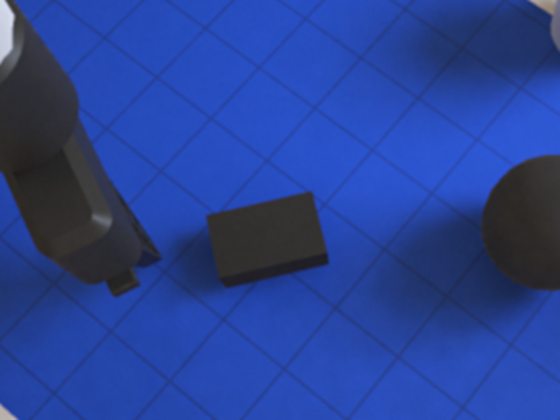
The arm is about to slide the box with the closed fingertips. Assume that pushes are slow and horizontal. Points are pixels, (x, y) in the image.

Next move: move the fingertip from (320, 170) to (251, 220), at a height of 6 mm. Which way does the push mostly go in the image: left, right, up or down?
left

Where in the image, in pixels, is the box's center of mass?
(268, 240)

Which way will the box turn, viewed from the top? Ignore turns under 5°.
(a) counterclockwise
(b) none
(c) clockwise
a
